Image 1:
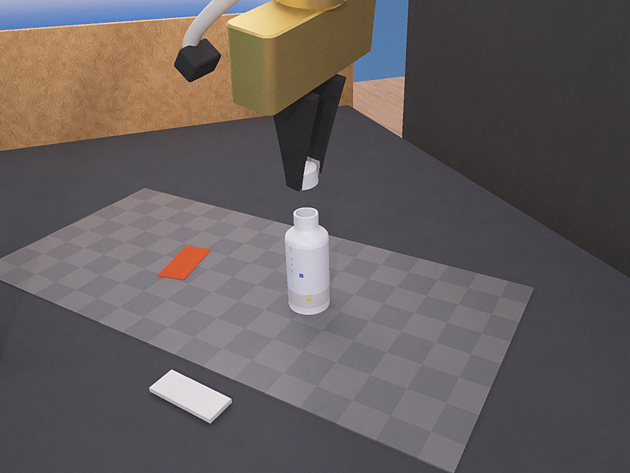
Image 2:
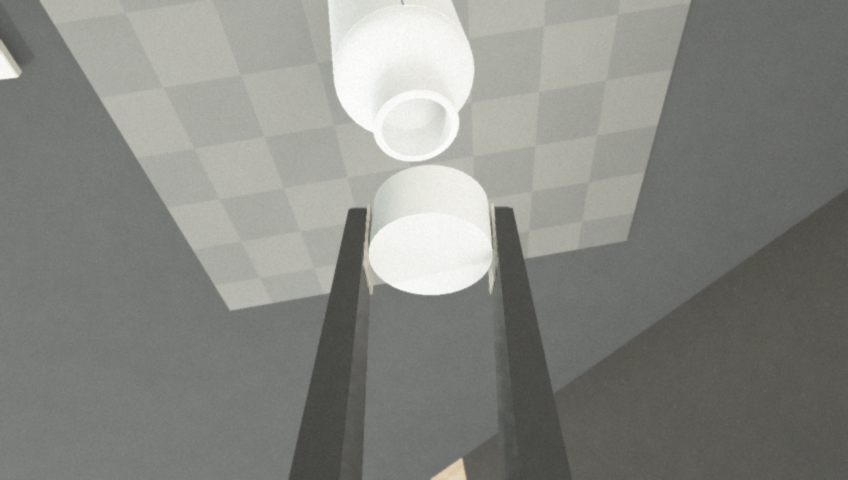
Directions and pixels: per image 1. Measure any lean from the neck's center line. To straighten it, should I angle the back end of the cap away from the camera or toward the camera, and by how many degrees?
Away from the camera, 7 degrees
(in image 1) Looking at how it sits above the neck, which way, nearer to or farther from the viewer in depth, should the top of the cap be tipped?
Away from the viewer
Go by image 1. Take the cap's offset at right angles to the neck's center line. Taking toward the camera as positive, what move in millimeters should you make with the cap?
-1.0 mm
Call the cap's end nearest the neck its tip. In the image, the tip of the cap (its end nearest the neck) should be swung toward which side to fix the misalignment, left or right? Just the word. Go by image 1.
left
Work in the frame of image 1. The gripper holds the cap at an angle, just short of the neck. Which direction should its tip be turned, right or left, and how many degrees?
Left, 6 degrees
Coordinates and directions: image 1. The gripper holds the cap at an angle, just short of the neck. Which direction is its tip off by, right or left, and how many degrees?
Right, 6 degrees
